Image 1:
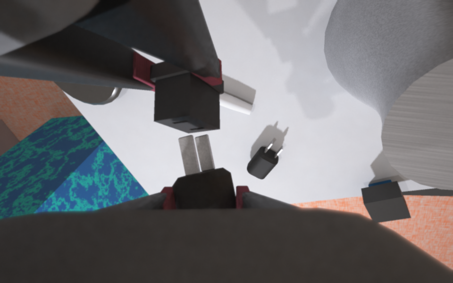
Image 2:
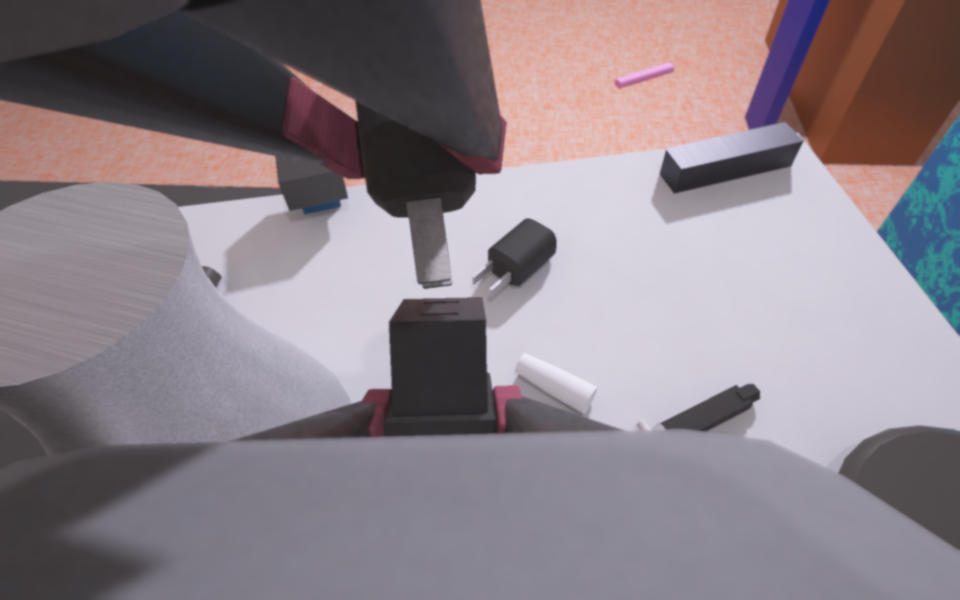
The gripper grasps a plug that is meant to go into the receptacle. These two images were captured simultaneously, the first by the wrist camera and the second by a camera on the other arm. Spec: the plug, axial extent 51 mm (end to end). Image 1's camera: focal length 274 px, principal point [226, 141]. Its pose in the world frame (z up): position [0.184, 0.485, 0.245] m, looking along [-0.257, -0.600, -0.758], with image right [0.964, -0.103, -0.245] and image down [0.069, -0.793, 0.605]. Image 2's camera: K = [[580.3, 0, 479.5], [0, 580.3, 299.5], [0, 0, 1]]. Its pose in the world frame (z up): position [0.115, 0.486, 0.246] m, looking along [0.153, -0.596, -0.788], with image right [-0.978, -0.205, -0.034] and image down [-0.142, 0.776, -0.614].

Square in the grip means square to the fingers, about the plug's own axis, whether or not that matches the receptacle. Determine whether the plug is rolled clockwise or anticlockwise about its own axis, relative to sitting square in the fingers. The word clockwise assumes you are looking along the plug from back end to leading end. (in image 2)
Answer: Anticlockwise

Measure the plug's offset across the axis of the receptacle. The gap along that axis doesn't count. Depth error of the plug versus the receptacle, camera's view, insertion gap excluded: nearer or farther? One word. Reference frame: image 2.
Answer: farther

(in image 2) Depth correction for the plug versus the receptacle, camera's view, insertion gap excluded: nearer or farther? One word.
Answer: nearer

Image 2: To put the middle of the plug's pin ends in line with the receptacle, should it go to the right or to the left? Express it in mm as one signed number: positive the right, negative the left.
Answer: +0.7

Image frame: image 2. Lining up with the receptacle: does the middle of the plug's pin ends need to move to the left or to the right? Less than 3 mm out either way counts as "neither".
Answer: neither

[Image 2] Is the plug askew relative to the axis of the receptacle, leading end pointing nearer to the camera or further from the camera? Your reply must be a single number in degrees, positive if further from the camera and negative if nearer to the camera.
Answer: -12
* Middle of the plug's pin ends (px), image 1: [193, 135]
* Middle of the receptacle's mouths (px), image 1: [189, 125]
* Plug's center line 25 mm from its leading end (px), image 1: [205, 194]
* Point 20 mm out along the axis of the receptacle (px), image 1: [188, 173]
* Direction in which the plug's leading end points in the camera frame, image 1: [-0.21, -0.98, 0.05]
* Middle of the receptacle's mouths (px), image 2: [440, 307]
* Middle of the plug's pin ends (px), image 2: [436, 285]
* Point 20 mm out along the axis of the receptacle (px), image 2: [437, 202]
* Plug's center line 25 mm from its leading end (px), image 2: [419, 159]
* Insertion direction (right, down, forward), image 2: [0.02, 0.99, 0.16]
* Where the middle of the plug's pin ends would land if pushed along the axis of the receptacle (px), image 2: [437, 305]
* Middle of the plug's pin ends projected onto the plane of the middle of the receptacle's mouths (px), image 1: [193, 126]
